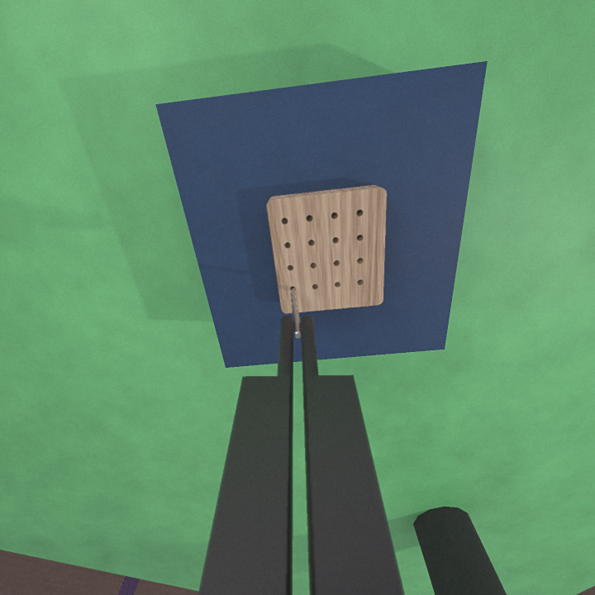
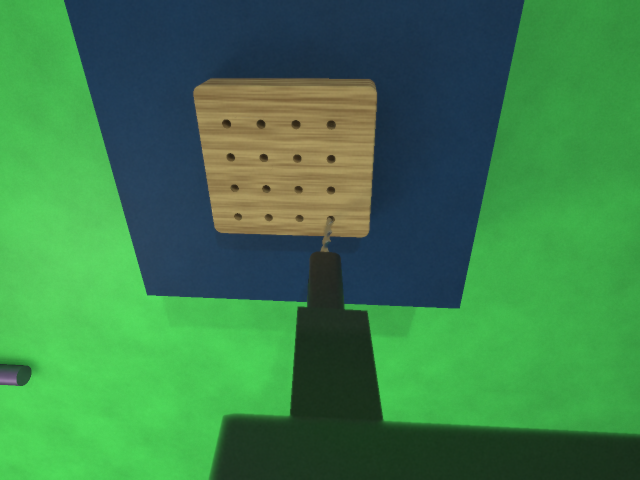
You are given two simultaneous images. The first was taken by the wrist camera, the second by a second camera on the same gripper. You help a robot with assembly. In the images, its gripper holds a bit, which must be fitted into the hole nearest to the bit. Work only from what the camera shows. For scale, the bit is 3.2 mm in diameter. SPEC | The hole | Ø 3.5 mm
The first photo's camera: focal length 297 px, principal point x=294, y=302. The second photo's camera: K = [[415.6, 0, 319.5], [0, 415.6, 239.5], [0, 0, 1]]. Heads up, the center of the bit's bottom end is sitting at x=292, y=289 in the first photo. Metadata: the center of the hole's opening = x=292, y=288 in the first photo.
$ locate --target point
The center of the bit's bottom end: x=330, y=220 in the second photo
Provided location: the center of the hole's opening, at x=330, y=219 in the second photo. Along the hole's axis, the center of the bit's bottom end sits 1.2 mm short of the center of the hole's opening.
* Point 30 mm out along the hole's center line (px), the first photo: x=292, y=313
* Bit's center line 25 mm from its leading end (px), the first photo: x=295, y=308
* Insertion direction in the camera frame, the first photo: [0.00, -0.45, 0.89]
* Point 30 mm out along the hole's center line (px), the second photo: x=326, y=259
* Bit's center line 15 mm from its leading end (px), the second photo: x=327, y=237
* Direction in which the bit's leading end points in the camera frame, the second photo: [0.10, -0.47, 0.88]
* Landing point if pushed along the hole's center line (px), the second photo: x=330, y=219
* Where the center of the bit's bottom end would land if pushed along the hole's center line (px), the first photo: x=292, y=288
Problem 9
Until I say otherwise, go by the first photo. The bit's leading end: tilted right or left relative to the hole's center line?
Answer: Left
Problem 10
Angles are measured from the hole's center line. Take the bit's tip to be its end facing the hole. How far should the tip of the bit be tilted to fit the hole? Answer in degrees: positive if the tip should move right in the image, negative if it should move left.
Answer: +2.8°
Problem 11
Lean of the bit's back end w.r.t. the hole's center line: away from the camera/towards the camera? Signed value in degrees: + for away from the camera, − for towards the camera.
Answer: -1.4
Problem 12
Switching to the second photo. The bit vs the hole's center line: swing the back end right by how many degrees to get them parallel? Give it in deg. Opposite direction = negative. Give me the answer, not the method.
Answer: +1.4
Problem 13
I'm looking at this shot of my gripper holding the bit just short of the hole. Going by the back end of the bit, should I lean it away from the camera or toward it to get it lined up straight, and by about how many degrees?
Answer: Away from the camera, 2.9°
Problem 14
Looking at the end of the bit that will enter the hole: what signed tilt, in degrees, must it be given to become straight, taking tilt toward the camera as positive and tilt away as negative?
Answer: 2.9°
